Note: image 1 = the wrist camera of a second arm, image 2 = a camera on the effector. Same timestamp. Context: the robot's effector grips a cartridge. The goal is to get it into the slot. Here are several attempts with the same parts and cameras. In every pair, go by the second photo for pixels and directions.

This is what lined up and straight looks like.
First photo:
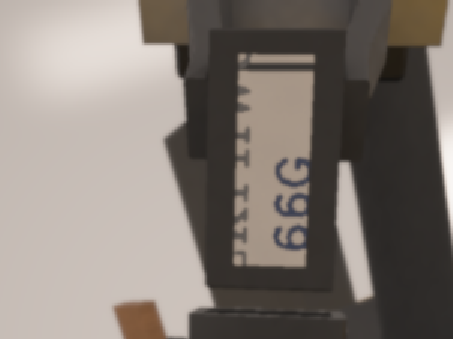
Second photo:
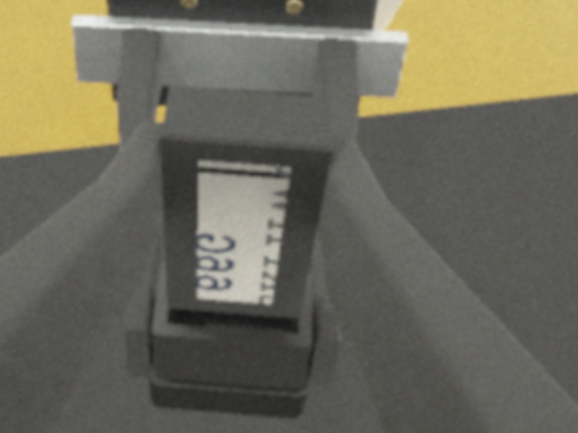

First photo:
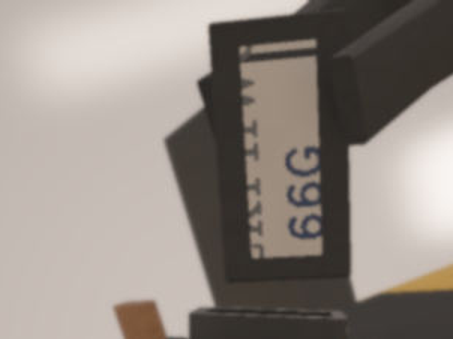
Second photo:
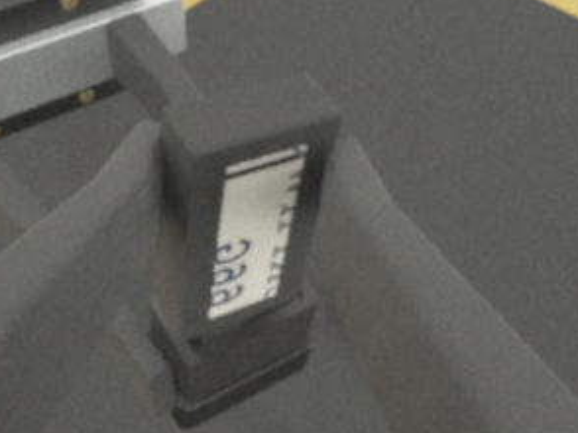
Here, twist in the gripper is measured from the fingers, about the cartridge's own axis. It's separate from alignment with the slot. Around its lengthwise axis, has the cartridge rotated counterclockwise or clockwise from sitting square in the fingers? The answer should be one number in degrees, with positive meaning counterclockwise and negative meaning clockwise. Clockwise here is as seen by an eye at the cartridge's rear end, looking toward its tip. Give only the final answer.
31

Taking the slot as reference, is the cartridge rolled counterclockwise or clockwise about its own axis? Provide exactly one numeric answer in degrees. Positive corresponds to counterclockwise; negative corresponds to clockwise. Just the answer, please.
-4
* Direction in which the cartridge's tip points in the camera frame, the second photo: [-0.09, 0.72, 0.69]
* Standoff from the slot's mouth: 7.7 mm

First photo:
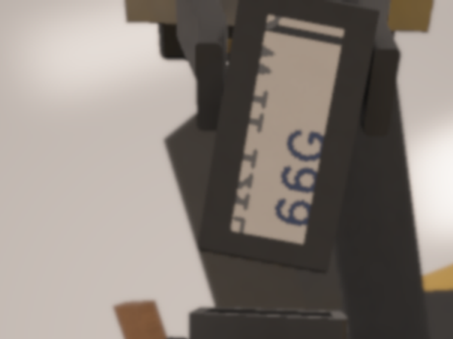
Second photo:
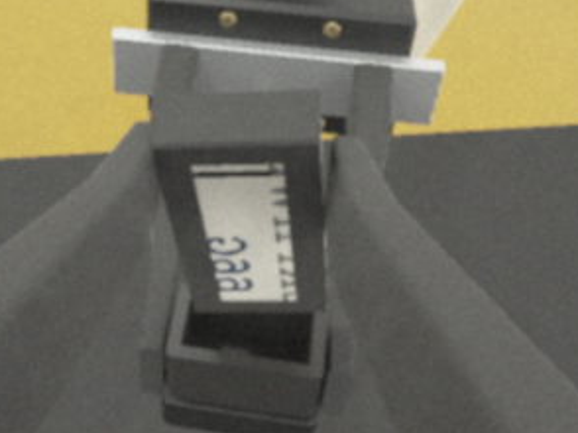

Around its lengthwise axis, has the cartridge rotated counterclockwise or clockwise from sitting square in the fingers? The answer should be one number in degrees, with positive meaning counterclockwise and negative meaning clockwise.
0

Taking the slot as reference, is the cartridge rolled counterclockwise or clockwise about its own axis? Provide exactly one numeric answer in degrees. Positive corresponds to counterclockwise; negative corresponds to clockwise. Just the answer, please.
4
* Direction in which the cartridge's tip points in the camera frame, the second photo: [0.12, 0.66, 0.74]
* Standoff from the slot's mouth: 10.6 mm

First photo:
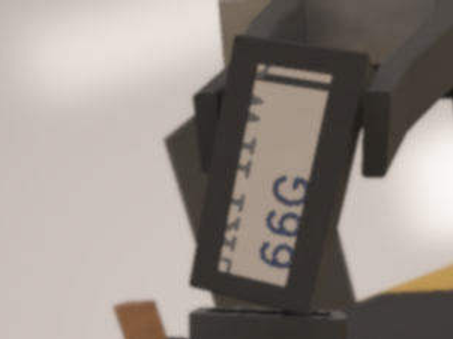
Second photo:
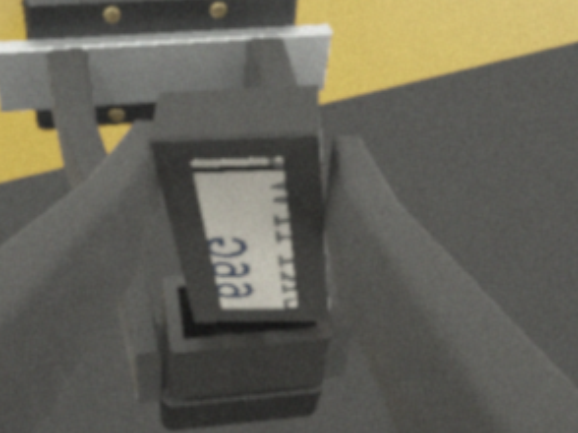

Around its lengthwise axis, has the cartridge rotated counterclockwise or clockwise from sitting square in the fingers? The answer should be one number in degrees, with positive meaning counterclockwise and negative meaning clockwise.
0

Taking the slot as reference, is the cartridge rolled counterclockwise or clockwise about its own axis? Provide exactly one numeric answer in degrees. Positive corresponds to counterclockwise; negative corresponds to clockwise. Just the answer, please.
-12
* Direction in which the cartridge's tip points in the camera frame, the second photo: [0.12, 0.71, 0.69]
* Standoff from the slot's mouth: 2.6 mm
